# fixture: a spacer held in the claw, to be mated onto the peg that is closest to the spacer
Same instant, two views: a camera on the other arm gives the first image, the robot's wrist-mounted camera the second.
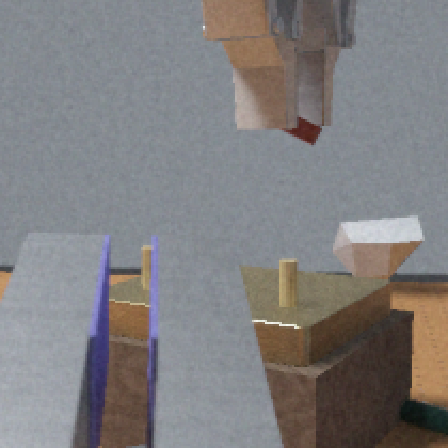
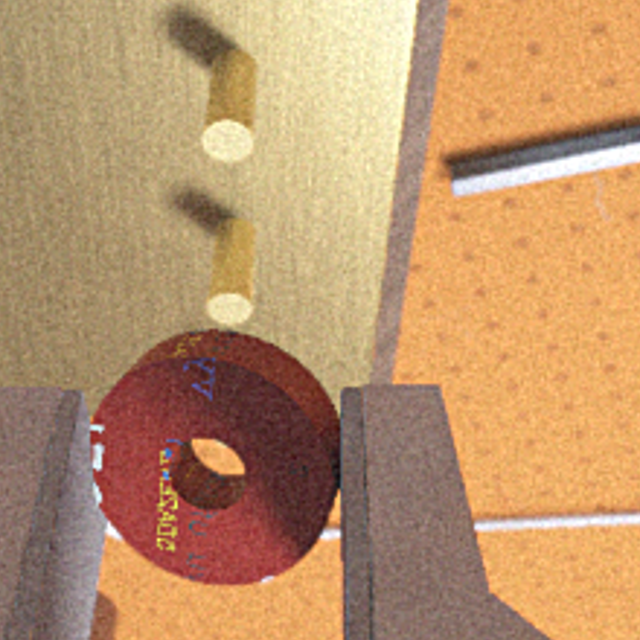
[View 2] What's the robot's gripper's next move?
Tilt the spacer's tail end 15° right and 23° farther from the camera, pivoting on its leading end. Shift the spacer 2.8 mm left and 0.6 mm closer to the camera. Then slide it straight on.

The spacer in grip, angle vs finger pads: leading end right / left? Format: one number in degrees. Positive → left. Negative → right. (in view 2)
-12

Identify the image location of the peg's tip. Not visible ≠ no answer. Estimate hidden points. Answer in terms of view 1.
(288, 260)

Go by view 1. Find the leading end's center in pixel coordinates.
(283, 131)

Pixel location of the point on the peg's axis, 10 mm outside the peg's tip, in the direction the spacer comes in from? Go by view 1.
(288, 232)

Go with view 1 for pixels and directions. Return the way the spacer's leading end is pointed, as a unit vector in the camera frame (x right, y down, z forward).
[-0.44, 0.88, 0.19]

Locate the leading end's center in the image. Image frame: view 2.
(227, 440)

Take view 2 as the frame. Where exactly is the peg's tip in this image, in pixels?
(227, 141)

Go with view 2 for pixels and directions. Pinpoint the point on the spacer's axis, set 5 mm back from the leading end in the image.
(211, 466)

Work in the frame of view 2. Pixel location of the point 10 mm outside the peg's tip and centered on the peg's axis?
(222, 192)

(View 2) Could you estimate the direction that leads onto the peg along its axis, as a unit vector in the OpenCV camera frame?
[0.00, -0.68, 0.74]

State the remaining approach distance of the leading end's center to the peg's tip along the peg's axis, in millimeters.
45.4 mm

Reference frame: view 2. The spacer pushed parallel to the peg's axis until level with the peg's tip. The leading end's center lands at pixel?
(249, 147)

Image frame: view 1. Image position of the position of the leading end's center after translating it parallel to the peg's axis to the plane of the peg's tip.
(283, 261)
